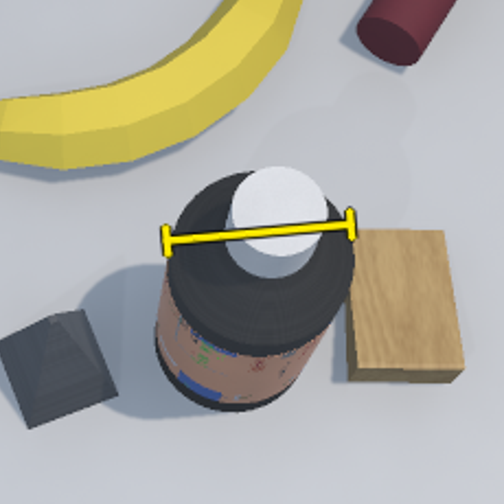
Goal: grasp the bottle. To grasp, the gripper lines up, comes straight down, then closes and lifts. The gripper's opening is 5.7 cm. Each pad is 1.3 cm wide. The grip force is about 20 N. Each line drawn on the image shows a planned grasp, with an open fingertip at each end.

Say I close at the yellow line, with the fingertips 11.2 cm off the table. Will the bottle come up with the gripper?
Yes.
